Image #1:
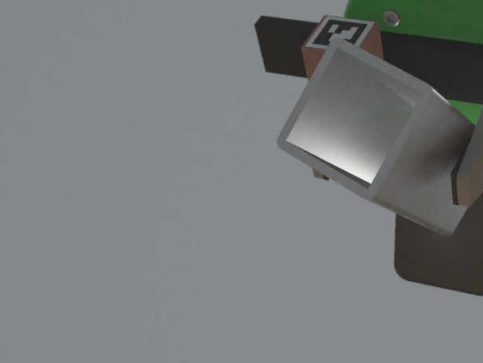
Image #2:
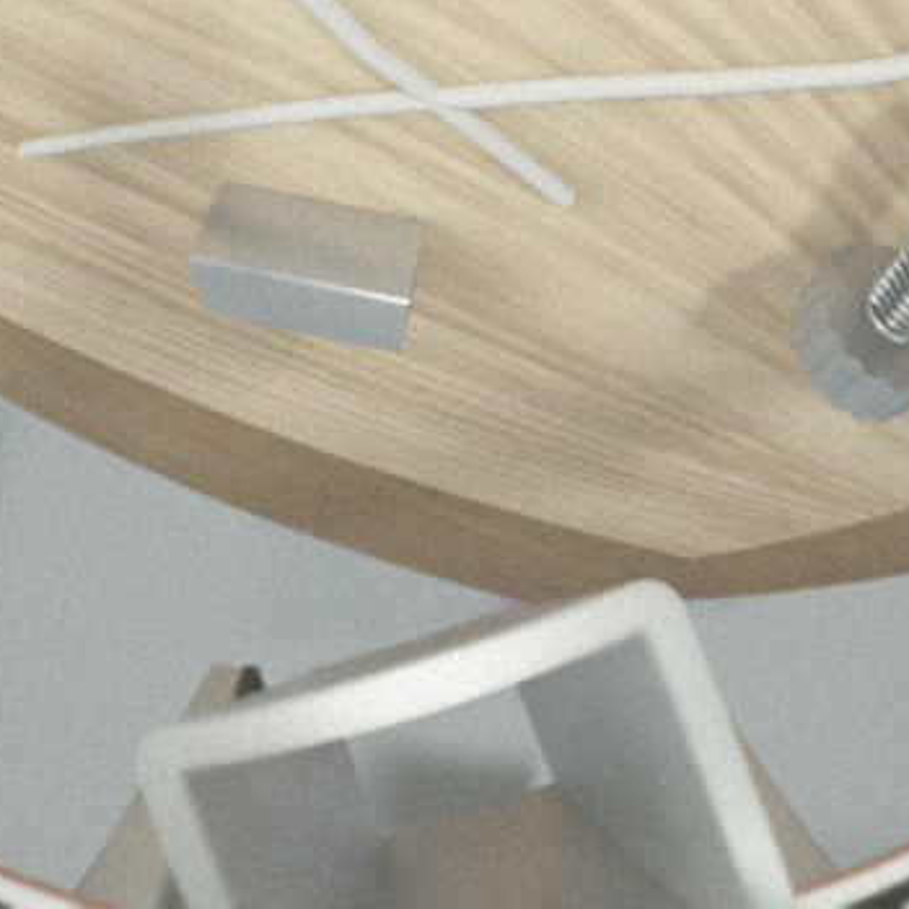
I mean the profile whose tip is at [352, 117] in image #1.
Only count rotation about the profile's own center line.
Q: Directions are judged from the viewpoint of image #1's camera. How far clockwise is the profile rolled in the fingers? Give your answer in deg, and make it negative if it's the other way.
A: 18

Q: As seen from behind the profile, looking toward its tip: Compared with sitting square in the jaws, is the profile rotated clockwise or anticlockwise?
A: Anticlockwise

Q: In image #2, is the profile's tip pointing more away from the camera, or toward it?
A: Away
